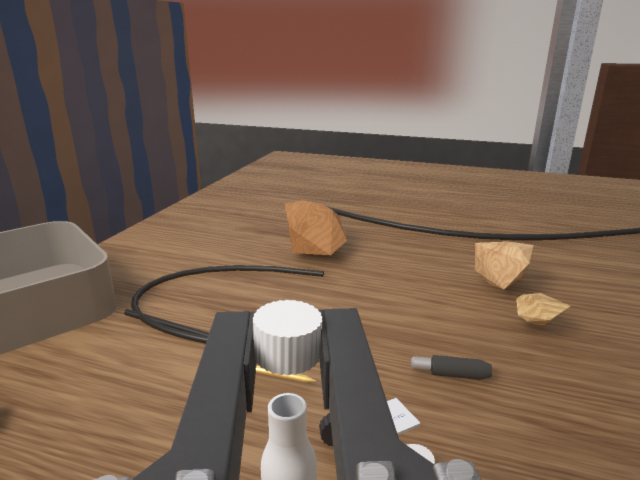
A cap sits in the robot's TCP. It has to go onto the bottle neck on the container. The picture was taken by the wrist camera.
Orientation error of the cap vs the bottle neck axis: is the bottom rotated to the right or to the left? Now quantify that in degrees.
2 degrees left
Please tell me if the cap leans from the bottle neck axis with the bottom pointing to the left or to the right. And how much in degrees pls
2 degrees left
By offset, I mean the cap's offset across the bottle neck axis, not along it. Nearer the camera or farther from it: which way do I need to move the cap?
Farther from it.
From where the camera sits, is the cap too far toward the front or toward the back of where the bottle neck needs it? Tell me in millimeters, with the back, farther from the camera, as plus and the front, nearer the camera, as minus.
-14.8 mm
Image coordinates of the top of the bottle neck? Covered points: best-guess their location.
x=287, y=405
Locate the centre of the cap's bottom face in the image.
x=287, y=353
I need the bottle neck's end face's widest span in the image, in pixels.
39
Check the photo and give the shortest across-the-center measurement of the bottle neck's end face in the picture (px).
27
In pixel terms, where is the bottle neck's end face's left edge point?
x=267, y=406
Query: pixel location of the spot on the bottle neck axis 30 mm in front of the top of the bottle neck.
x=284, y=329
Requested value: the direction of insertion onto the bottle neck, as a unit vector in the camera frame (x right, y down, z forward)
[0.00, 0.92, 0.39]
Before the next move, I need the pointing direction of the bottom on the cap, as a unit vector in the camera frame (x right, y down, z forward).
[-0.04, 0.92, 0.39]
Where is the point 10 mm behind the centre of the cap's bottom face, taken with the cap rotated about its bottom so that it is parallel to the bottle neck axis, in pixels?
x=286, y=323
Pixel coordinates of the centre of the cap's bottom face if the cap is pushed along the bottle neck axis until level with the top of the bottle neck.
x=289, y=439
